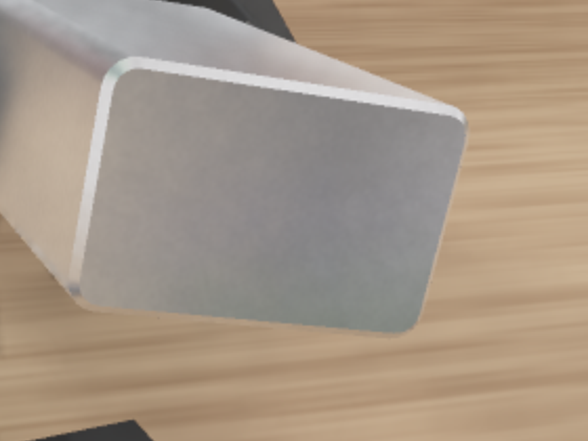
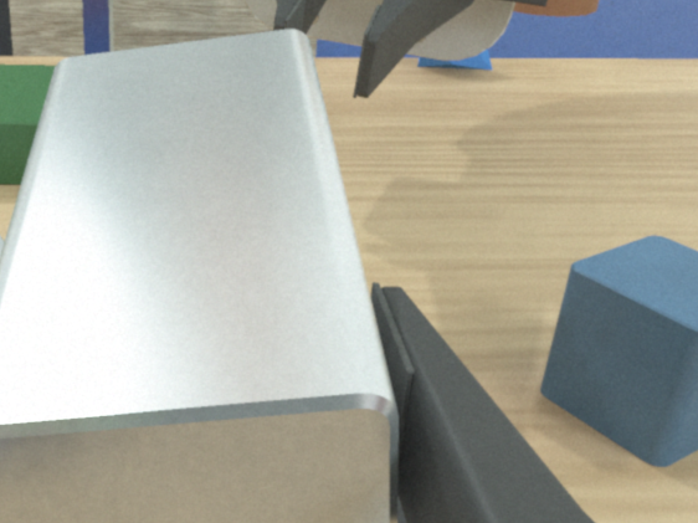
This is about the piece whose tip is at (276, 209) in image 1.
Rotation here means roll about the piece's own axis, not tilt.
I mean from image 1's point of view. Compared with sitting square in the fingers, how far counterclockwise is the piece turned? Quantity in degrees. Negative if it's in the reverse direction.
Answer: -9
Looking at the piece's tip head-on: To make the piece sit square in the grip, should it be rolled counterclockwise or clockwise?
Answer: Counterclockwise
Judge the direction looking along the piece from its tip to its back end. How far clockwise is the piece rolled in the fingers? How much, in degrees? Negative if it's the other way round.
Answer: 9
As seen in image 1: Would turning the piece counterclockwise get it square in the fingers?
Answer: Yes
